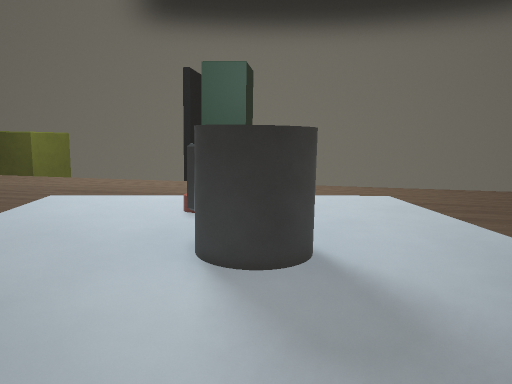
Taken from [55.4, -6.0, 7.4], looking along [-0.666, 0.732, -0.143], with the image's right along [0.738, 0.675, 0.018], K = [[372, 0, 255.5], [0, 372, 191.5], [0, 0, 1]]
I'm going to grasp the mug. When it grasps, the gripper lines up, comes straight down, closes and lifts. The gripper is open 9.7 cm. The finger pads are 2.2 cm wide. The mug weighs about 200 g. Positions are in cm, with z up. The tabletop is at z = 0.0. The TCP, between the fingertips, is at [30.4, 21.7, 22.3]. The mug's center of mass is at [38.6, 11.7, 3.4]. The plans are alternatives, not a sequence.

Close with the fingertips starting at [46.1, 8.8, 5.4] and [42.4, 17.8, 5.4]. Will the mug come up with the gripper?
No.

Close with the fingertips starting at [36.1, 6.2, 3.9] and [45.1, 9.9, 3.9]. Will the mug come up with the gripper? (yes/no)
no

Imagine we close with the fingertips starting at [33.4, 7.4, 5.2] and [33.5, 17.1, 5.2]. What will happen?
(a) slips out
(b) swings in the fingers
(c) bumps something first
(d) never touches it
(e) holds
e

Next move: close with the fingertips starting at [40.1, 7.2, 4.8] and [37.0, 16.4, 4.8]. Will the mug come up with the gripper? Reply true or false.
true

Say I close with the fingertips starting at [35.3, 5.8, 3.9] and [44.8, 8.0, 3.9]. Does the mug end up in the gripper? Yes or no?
No

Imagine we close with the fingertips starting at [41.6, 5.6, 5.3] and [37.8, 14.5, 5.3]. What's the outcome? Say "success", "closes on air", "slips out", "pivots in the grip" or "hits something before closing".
hits something before closing

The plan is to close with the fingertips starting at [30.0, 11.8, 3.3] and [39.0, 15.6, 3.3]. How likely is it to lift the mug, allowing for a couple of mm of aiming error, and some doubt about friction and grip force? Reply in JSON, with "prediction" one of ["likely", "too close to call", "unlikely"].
{"prediction": "unlikely"}

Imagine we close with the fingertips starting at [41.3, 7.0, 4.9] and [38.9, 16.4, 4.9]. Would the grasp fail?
No.
